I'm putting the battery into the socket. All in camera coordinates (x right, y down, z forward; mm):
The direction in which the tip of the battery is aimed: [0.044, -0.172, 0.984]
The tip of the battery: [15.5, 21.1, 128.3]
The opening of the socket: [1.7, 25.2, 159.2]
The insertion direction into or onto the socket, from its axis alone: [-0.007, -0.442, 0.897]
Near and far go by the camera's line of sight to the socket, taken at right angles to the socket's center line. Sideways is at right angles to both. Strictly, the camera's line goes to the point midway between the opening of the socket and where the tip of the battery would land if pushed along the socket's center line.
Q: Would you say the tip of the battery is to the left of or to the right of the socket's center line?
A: right
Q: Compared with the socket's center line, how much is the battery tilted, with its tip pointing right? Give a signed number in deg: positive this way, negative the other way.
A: 1.1
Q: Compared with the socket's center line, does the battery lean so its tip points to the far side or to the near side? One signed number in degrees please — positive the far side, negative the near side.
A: 16.6
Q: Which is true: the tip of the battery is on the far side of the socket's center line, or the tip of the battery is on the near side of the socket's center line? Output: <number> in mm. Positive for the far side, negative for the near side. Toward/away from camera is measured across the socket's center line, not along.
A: -15.8
